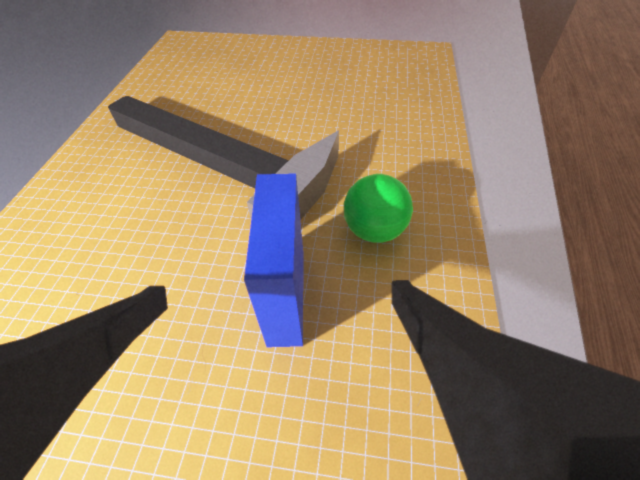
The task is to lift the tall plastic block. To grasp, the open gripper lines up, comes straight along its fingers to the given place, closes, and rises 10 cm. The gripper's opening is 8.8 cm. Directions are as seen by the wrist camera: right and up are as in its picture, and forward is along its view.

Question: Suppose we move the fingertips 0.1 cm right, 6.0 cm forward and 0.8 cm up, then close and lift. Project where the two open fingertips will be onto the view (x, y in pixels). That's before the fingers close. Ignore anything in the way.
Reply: (214, 266) and (372, 263)

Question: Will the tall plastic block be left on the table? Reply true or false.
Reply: false

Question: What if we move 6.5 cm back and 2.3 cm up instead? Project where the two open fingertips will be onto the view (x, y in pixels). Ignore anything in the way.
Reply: (44, 238) and (449, 229)

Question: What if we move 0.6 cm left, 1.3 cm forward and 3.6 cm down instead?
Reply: (165, 377) and (371, 373)

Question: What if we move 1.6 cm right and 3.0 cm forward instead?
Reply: (226, 287) and (412, 283)

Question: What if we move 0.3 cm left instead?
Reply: (159, 297) and (383, 292)

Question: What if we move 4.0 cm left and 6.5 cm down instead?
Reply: (64, 463) and (288, 459)

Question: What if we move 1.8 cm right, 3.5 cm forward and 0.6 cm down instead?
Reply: (232, 298) and (413, 294)

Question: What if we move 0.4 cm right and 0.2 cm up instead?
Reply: (177, 292) and (401, 287)

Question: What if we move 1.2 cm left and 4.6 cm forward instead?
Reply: (181, 283) and (351, 279)
